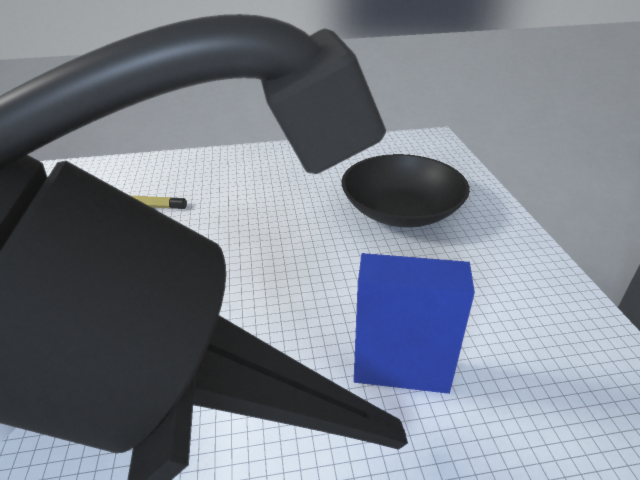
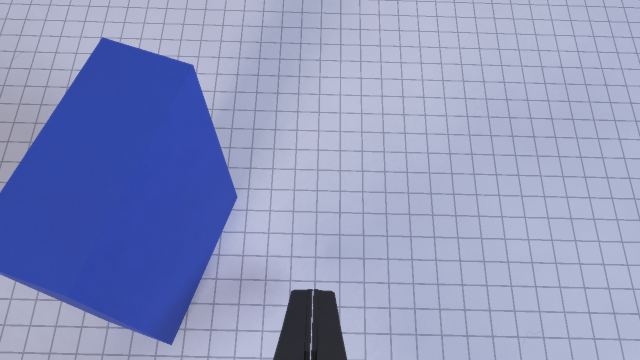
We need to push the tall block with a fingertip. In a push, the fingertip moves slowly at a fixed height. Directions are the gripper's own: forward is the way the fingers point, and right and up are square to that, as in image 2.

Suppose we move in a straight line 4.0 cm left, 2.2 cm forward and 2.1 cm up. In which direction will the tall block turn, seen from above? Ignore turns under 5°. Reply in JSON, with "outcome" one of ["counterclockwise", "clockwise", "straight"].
{"outcome": "counterclockwise"}

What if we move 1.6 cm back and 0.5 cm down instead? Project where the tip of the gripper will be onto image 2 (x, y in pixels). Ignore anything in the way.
[310, 347]
